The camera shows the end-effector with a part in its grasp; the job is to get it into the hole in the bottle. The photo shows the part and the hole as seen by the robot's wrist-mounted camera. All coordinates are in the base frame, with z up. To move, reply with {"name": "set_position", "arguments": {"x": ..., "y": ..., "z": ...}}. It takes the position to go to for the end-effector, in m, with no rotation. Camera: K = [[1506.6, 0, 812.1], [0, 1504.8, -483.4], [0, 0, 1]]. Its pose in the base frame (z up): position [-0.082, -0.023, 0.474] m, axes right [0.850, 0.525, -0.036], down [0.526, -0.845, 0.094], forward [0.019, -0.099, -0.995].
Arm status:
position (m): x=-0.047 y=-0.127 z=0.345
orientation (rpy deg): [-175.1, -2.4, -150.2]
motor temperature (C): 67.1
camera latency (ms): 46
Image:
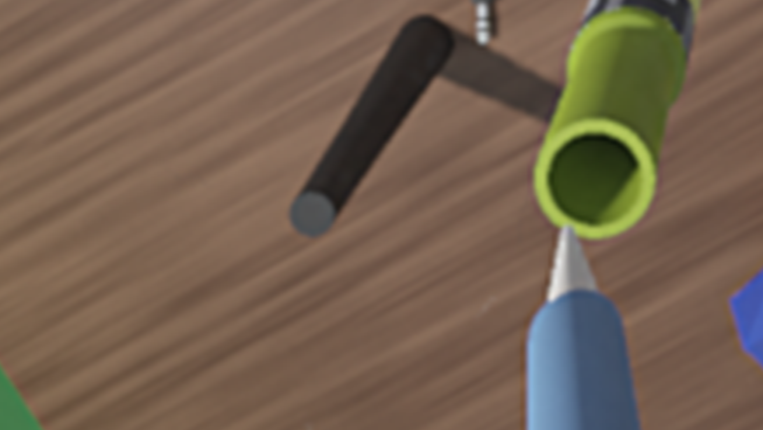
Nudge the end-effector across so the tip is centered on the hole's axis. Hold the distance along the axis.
{"name": "set_position", "arguments": {"x": -0.044, "y": -0.130, "z": 0.345}}
